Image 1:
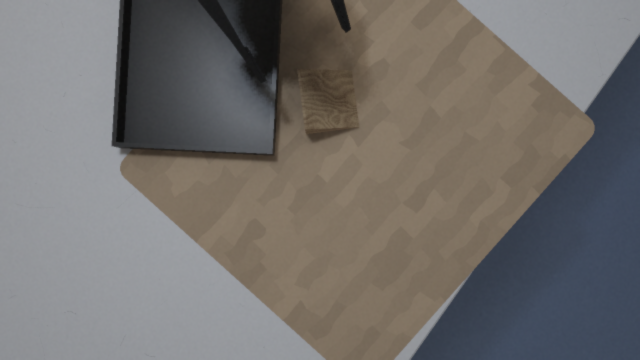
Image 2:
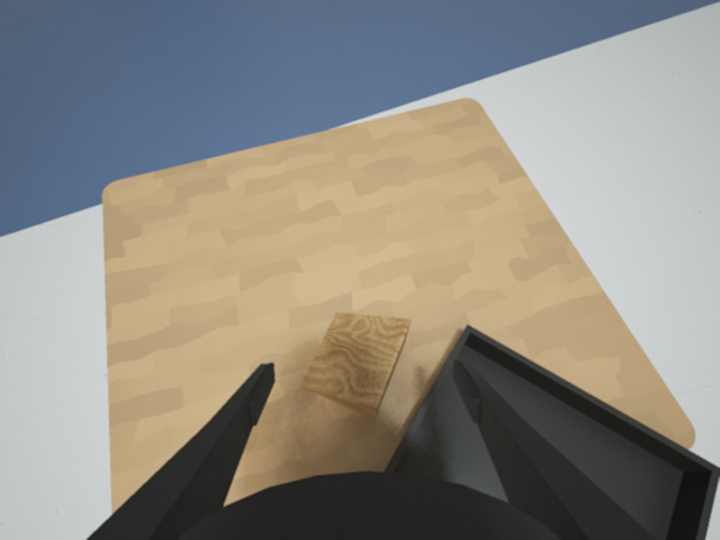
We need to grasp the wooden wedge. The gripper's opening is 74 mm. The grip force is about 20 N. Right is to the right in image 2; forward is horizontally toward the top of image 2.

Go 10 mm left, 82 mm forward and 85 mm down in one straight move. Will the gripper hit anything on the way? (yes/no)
no
